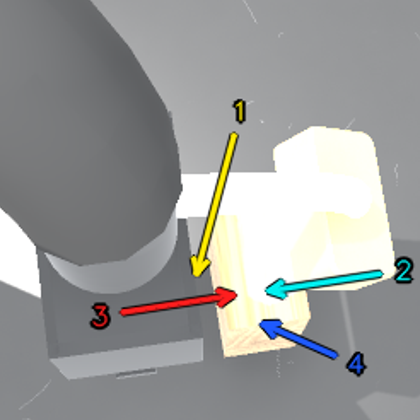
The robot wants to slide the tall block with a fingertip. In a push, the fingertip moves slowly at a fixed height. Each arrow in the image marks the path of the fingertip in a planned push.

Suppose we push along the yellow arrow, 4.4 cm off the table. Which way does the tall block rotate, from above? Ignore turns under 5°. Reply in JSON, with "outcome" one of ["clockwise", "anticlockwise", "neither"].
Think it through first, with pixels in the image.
The push goes from (234, 135) to (196, 273).
In the image, it goes mostly down.
The center of mass is at (254, 280). Projected to the push's height, it's at (255, 276).
The push's line passes left of the center of mass.
Pushing down, left of the center of mass, turns it counterclockwise.
Answer: {"outcome": "anticlockwise"}
